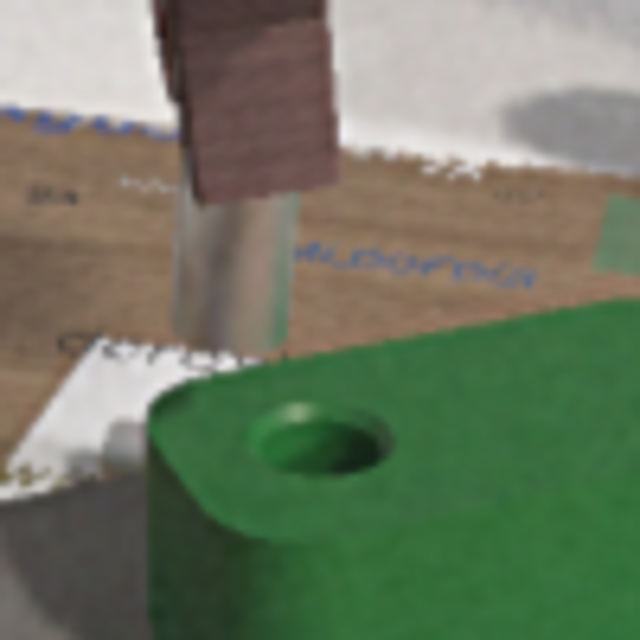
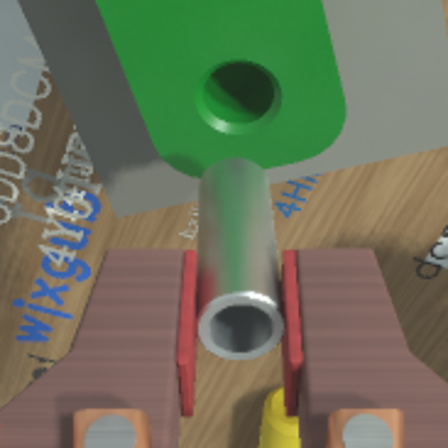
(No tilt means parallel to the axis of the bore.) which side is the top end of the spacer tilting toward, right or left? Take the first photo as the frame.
right
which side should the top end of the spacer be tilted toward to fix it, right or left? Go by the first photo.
left
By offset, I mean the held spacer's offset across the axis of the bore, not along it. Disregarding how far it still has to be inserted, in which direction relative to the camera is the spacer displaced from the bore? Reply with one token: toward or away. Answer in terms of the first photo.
toward
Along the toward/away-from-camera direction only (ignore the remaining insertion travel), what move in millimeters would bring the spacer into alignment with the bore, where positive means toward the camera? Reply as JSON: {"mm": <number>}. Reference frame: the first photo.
{"mm": -0.6}
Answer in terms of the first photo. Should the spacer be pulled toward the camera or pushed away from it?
pushed
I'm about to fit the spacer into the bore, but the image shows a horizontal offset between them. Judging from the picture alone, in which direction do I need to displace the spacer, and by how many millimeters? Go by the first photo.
Right, 8.3 mm.
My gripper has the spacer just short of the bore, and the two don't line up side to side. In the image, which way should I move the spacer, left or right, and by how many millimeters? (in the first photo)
Right, 8.3 mm
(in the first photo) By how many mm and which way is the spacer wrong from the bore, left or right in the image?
8.3 mm left
